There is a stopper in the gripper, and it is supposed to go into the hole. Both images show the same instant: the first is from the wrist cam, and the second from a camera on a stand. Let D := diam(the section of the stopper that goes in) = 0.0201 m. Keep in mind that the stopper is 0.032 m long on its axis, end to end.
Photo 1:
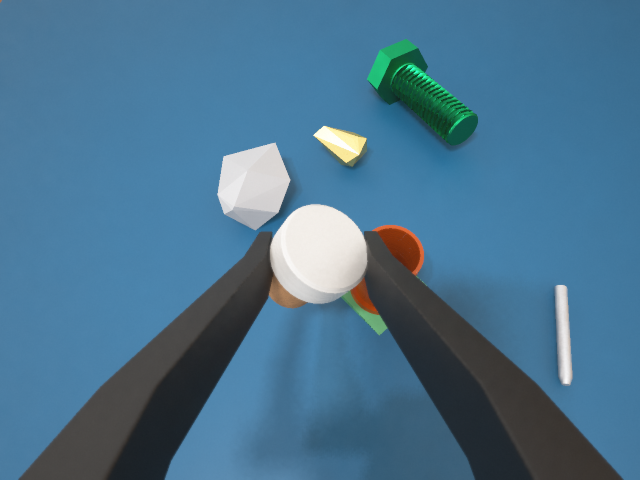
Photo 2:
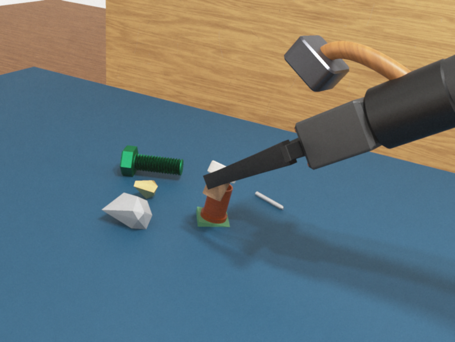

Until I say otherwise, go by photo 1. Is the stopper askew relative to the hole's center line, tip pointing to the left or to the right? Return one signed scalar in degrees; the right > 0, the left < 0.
-24
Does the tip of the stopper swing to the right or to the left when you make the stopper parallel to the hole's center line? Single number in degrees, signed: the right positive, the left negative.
24
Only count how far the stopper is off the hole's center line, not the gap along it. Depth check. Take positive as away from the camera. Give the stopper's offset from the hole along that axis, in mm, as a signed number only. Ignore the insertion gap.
-19
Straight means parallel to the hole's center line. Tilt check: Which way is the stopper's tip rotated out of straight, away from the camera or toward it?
The tip is rotated 5° toward the camera.
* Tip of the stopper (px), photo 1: (289, 282)
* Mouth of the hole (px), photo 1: (392, 252)
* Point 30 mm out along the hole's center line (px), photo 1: (408, 212)
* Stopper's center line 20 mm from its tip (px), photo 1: (312, 260)
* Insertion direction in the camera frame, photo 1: [0.00, 0.44, 0.90]
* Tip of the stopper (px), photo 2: (211, 197)
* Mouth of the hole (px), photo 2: (221, 185)
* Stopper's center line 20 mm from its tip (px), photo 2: (220, 177)
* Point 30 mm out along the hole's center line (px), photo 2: (228, 158)
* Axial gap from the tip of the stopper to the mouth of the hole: 4 mm
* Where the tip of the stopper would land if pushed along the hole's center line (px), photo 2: (210, 200)
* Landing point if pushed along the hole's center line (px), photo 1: (290, 286)
